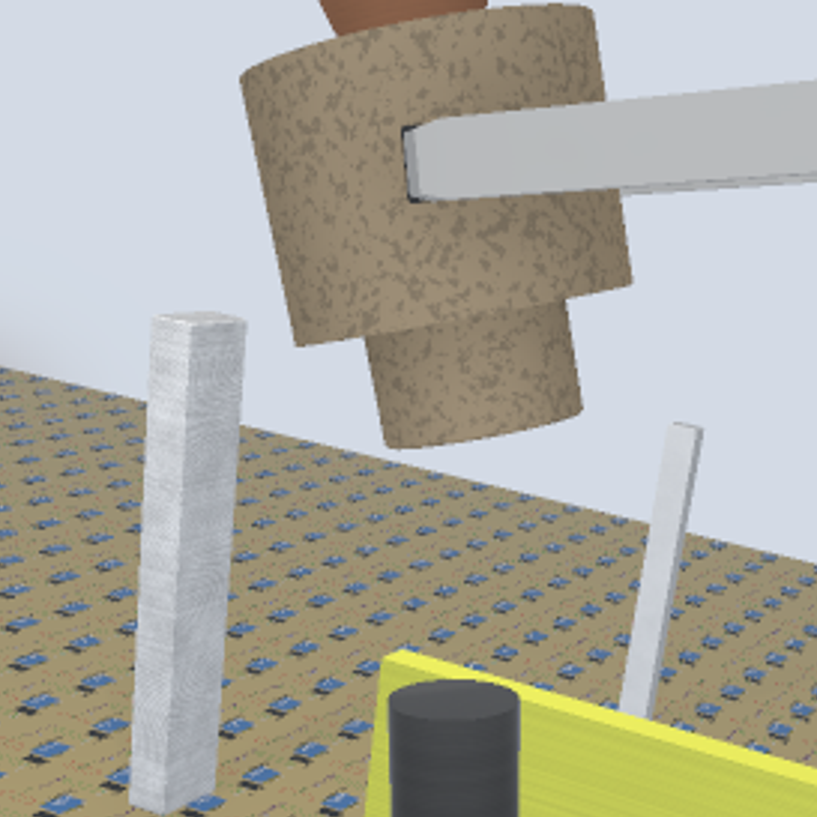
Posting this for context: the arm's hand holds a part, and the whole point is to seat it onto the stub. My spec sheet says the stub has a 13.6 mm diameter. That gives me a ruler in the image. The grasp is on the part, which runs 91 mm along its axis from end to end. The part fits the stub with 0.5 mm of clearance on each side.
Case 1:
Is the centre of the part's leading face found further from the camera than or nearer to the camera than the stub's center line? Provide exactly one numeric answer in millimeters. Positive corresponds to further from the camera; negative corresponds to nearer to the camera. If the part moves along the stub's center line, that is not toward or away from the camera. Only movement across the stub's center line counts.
-7.9

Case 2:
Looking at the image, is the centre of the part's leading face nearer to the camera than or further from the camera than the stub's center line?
Nearer

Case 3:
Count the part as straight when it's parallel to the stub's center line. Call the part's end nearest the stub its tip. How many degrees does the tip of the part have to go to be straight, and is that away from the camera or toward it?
4°, away from the camera

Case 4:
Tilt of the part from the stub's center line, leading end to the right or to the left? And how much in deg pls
10° right
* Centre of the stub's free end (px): (453, 698)
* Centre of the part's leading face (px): (484, 429)
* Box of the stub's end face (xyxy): [387, 679, 519, 720]
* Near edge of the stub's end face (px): (453, 720)
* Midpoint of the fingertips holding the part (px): (367, 175)
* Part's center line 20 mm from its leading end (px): (443, 200)
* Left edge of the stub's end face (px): (387, 699)
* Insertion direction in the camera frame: [0.00, 0.93, 0.37]
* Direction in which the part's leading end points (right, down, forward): [0.17, 0.94, 0.30]
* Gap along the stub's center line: 28.5 mm
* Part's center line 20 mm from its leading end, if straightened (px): (483, 196)
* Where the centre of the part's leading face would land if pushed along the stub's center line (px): (485, 723)
